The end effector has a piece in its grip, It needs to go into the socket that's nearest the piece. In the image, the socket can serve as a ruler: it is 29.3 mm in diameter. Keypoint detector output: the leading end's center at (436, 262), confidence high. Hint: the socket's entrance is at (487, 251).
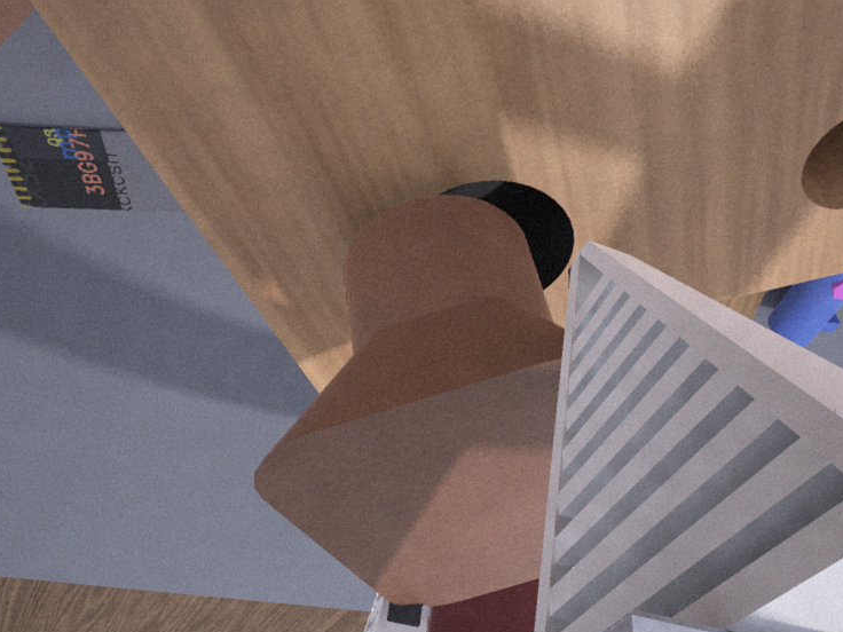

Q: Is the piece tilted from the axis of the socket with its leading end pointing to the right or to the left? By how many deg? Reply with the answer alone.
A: left, 5.4°

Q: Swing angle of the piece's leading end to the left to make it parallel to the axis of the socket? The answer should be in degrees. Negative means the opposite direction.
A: -5.4

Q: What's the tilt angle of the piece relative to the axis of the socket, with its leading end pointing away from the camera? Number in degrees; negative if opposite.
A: -2.7

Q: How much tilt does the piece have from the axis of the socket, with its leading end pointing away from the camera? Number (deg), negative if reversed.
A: -2.7

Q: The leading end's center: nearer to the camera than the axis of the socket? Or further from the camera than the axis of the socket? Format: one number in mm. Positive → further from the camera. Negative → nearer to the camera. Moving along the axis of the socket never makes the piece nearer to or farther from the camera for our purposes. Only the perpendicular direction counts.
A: -4.5

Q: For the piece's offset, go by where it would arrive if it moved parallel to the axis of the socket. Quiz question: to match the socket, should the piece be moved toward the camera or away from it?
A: Away from it

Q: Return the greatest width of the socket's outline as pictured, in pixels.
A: 176 px

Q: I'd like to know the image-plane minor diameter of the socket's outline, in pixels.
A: 128 px

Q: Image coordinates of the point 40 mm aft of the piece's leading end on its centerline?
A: (488, 492)

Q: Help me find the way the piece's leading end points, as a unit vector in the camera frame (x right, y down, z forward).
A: [-0.22, -0.79, 0.57]

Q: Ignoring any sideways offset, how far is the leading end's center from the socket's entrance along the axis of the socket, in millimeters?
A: 5.7 mm

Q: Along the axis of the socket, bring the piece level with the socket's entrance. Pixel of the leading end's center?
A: (433, 237)

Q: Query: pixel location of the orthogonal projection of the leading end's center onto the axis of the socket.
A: (490, 276)

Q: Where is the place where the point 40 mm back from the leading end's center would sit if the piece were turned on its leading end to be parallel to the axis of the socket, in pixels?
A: (457, 490)
